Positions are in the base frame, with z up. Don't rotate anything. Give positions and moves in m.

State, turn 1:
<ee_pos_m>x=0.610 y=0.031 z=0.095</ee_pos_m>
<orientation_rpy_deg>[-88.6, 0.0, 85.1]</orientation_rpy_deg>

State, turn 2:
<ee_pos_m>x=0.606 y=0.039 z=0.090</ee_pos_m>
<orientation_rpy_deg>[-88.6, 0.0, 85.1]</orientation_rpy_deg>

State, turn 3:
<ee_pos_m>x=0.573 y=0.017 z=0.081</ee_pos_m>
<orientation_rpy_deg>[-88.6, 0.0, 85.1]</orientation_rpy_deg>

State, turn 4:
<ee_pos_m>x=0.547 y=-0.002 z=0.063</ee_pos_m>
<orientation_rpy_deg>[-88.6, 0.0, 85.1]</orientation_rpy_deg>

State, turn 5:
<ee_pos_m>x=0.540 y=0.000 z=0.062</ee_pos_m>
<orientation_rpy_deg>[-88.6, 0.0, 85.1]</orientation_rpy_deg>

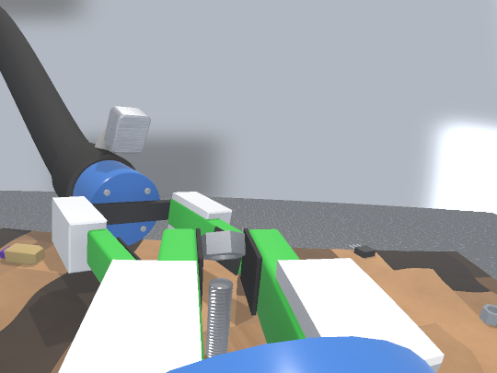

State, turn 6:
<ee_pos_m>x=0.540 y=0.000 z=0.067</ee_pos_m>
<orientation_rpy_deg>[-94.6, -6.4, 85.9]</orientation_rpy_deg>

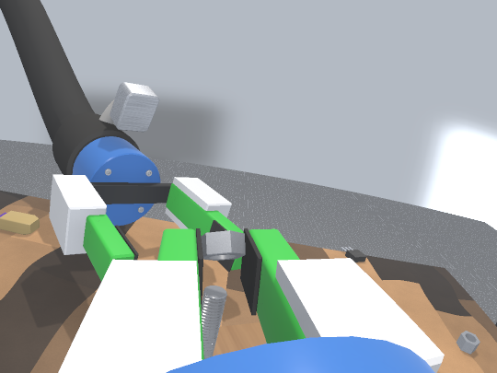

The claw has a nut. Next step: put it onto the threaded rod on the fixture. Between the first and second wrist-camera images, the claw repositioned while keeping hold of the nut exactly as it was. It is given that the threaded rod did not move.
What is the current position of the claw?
x=0.540 y=0.000 z=0.067
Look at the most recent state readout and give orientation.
[-94.6, -6.4, 85.9]
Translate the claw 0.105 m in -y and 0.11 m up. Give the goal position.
x=0.540 y=-0.105 z=0.177
